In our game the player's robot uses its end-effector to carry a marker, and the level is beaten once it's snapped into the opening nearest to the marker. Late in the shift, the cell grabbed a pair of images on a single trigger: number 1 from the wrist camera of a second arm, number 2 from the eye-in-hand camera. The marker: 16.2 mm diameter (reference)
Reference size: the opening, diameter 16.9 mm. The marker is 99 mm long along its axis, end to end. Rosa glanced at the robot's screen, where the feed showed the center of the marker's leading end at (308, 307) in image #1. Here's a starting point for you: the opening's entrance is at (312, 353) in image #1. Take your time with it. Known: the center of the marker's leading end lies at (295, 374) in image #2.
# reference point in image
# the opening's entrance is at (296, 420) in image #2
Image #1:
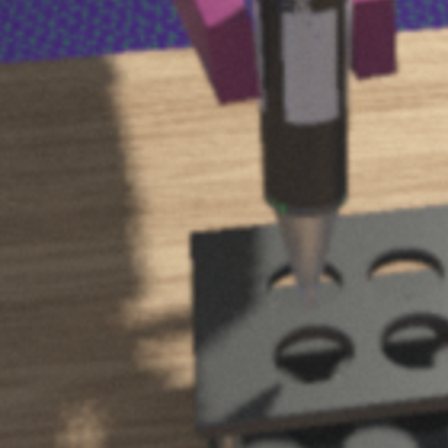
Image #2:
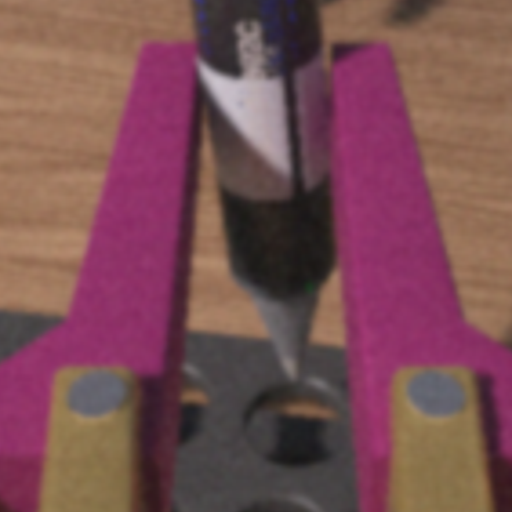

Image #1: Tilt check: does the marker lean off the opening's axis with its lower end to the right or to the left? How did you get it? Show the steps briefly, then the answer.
Lower end at (308, 307)
50 mm back along its center line: (303, 75)
If it were straight, that would be at (283, 86)
The difference has a component of 21.5 px to the right
At about 5.81 px/mm, that's 21.5 / 5.81 = 3.7 mm
Its top leans asin(3.7 / 50) = 4° that way, so its lower end points to the left
Answer: Left

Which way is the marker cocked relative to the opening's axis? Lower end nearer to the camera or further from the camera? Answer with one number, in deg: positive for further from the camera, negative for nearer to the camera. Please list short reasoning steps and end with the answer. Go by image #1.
Lower end at (308, 307)
50 mm back along its center line: (303, 75)
If it were straight, that would be at (283, 86)
The difference has a component of 10.7 px further from the camera
At about 3.03 px/mm, that's 10.7 / 3.03 = 3.5 mm
Its top leans asin(3.5 / 50) = 4° that way, so its lower end points nearer to the camera
Answer: -4
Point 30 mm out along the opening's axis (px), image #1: (298, 237)
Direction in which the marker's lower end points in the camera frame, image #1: [-0.04, 0.75, 0.66]
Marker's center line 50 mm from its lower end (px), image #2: (269, 130)
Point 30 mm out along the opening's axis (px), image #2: (299, 285)
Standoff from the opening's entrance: 11.7 mm
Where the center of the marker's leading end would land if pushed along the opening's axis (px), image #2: (294, 424)
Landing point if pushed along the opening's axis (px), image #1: (313, 350)

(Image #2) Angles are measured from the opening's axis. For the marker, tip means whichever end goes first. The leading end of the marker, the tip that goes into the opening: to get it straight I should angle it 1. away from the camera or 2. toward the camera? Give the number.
2

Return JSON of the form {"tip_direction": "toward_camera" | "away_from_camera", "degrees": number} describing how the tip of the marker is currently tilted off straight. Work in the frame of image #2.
{"tip_direction": "away_from_camera", "degrees": 4}

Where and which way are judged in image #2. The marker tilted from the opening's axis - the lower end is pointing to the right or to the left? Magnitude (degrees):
Right, 5°

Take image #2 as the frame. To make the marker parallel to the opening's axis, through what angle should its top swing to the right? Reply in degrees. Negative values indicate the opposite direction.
5
